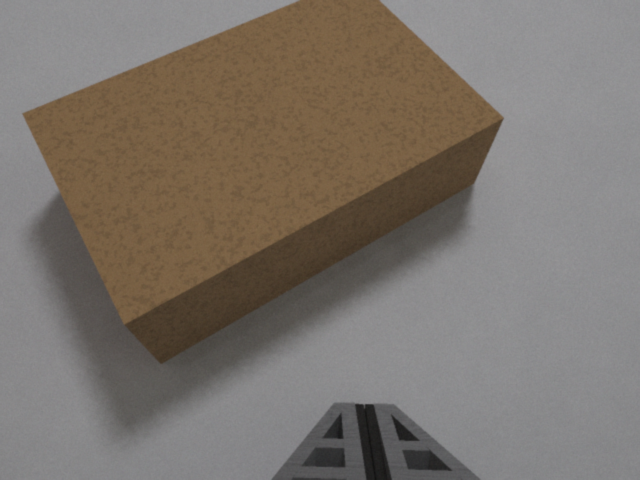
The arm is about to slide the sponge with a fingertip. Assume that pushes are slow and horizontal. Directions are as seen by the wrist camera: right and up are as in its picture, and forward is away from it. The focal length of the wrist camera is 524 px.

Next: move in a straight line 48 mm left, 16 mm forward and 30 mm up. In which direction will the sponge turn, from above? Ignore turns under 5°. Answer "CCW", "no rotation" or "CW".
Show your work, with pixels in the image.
The push goes from [363, 426] to [173, 287].
In the image, it goes mostly left.
The center of mass is at [267, 151]. Projected to the push's height, it's at [269, 167].
The push's line passes below the center of mass.
Pushing left, below the center of mass, turns it clockwise.
Answer: CW
